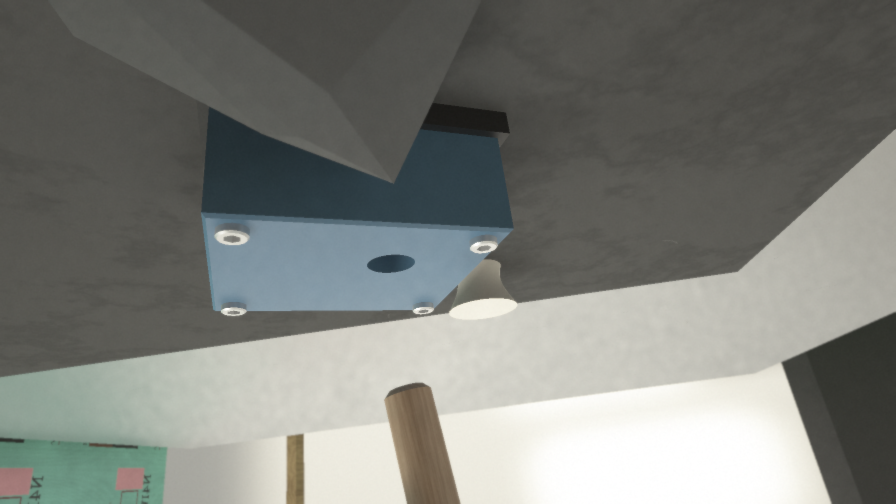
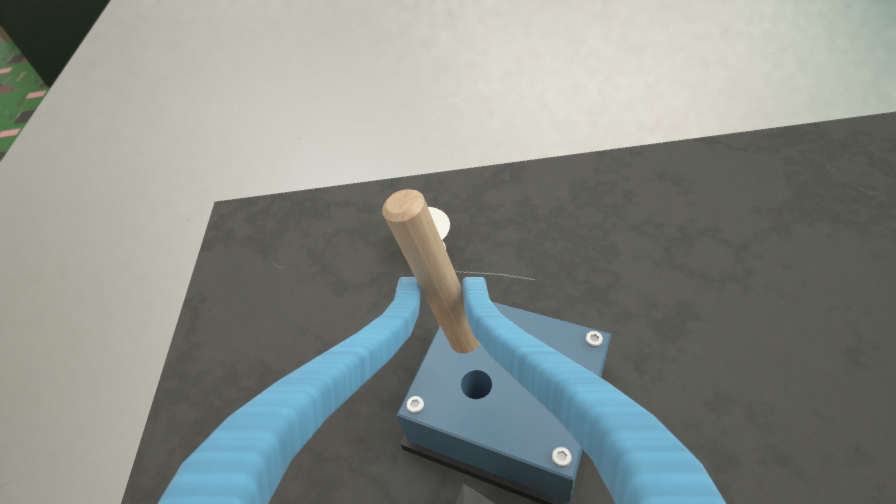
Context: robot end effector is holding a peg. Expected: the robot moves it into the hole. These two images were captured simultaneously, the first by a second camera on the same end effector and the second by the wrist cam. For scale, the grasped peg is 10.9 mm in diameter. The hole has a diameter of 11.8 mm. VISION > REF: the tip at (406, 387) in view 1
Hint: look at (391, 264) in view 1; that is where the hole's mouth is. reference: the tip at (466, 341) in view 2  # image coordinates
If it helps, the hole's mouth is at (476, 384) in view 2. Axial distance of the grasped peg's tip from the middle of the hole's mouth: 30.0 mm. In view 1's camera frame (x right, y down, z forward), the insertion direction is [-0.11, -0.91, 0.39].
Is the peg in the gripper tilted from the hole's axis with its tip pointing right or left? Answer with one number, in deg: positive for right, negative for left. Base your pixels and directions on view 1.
-9
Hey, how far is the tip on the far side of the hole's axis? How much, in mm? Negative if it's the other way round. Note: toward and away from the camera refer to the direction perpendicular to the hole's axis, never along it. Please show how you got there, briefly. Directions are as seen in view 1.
View 1: tip at (406, 387), hole at (391, 264)
View 2: tip at (466, 341), hole at (476, 384)
Let g be the gap along the axis, d the offset away from view 1's camera, and s the offset to the right in view 1
s ≈ 1.2 mm
In view 1 it looks 28.1 mm out along the axis: 0.93 g + 0.37 d = 28.1
In view 2 it looks 14.2 mm out along the axis: 0.45 g + 0.87 d + 0.2 s = 14.2
Solving: g = 30.0 mm, d = 0.5 mm
Answer: 0.5
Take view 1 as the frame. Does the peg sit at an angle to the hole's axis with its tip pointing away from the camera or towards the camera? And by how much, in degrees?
away, 1 deg
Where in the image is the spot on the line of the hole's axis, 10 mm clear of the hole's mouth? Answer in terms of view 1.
(394, 302)
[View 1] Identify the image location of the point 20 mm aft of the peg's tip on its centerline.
(428, 480)
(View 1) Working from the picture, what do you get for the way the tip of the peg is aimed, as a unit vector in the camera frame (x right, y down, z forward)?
[-0.26, -0.89, 0.38]
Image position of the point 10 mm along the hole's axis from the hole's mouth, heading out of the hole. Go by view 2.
(474, 371)
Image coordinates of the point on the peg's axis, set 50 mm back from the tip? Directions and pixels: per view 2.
(422, 245)
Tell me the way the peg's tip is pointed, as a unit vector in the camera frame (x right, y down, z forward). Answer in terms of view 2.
[0.27, 0.63, 0.73]
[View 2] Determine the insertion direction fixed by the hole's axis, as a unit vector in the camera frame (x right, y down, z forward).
[0.12, 0.65, 0.75]
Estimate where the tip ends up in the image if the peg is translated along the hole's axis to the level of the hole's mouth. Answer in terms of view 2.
(473, 382)
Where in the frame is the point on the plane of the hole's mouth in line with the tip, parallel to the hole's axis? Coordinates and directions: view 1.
(396, 264)
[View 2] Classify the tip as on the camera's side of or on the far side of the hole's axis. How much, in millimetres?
far side, 0.9 mm
